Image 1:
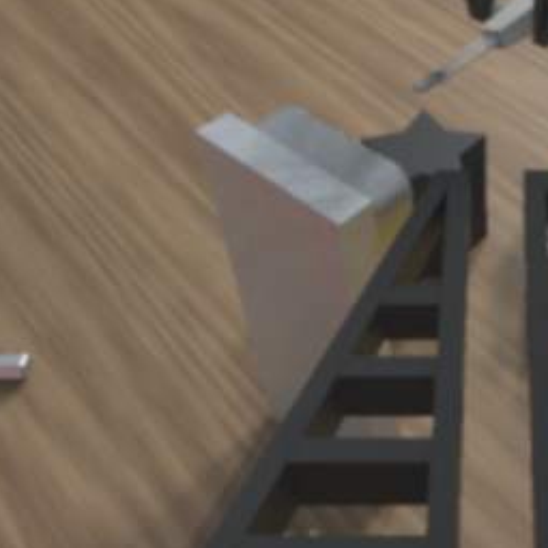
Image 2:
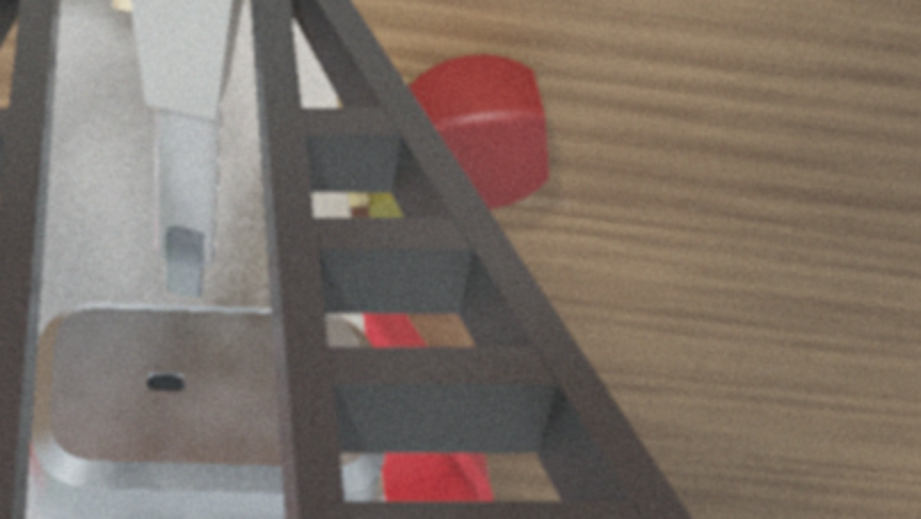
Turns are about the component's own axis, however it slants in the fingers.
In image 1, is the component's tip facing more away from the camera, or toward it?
toward

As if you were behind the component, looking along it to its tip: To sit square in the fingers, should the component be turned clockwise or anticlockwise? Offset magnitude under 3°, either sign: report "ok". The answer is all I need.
anticlockwise

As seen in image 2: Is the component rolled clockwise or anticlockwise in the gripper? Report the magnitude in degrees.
17° clockwise
